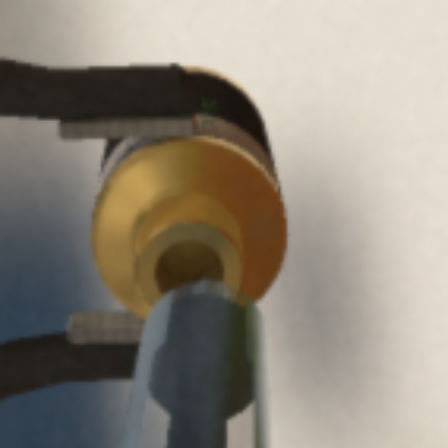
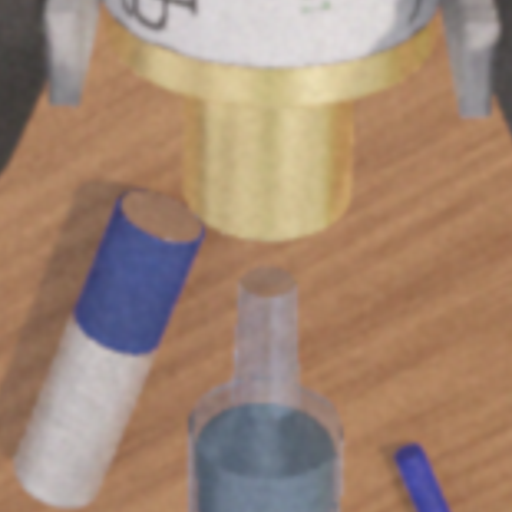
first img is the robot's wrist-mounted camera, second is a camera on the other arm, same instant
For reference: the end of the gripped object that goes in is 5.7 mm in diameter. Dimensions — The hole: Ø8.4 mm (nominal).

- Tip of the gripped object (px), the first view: (209, 298)
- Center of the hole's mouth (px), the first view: (189, 273)
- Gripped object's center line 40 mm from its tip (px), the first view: (196, 438)
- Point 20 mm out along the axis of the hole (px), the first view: (190, 329)
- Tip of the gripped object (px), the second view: (267, 281)
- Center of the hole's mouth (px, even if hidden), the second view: (266, 194)
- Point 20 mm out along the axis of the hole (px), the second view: (263, 396)
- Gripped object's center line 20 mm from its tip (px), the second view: (264, 478)
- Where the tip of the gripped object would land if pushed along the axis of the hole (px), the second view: (269, 179)
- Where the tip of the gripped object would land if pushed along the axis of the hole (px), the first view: (207, 271)

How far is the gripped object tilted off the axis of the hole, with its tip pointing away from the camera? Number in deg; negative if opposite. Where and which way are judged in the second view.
3

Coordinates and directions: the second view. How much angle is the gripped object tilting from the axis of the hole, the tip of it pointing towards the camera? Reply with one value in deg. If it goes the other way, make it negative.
-3

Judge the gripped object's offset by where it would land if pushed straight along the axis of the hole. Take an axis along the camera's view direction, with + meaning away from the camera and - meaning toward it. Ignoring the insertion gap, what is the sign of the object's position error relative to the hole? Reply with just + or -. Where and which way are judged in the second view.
+
